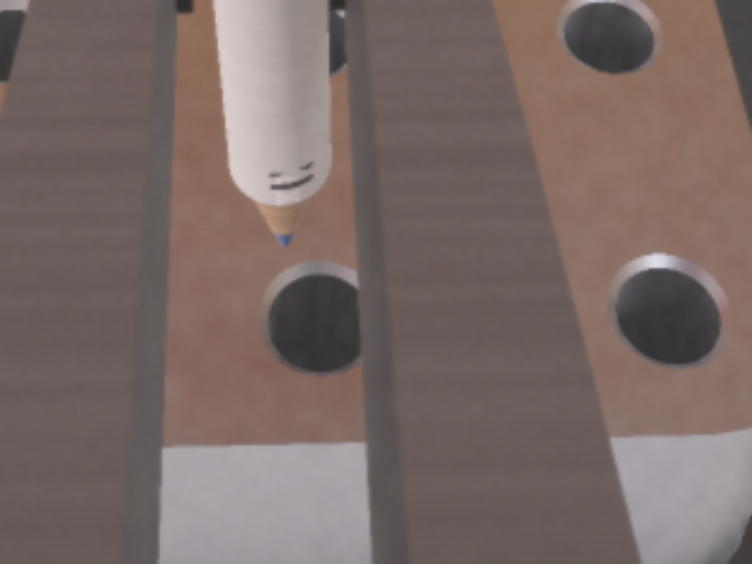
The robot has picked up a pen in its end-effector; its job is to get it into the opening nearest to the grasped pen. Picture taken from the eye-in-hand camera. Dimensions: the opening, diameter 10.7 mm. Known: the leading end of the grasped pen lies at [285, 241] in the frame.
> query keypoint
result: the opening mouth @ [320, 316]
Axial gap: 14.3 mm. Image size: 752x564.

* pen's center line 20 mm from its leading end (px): [278, 123]
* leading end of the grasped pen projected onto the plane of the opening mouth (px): [284, 321]
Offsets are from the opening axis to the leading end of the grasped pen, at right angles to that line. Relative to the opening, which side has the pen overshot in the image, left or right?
Left
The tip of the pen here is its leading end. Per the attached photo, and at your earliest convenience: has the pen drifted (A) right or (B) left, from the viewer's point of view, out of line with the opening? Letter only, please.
B
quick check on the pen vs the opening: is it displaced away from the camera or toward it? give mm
toward the camera, 1 mm
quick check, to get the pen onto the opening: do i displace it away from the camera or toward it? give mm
away from the camera, 1 mm
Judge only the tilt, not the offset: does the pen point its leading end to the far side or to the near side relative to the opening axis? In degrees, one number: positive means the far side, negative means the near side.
3
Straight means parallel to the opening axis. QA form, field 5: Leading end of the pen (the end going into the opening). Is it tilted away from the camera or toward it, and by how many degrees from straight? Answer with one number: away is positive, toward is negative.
3°
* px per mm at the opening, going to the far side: 9.1
